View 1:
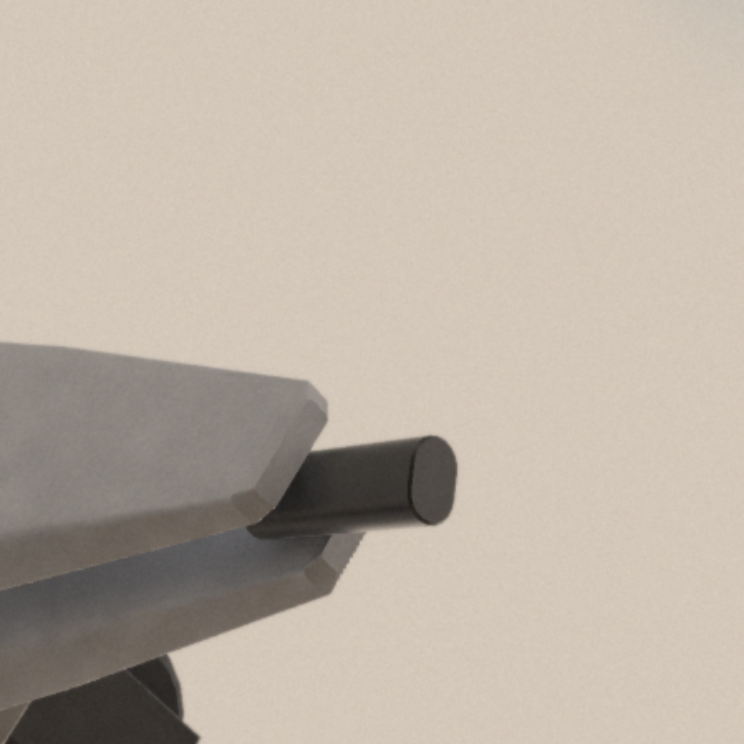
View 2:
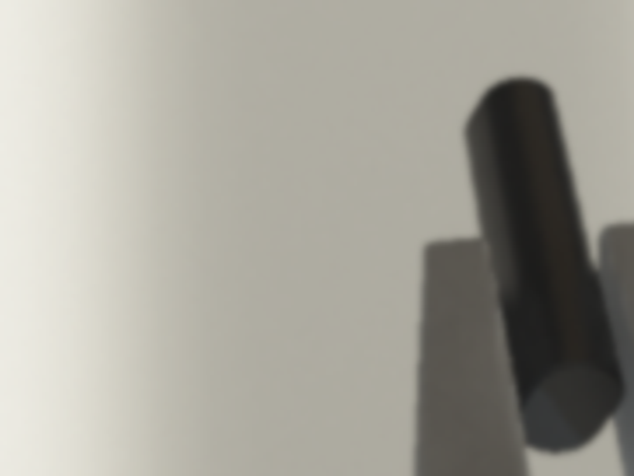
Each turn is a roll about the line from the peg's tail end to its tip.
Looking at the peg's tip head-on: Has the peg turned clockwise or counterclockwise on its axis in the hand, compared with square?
Counterclockwise

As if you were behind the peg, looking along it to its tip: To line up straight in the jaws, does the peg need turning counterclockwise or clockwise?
Counterclockwise

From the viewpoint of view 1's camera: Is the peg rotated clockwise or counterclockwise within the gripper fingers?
Counterclockwise

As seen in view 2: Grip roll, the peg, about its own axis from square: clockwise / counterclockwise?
Clockwise

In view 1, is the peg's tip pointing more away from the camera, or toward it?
Toward
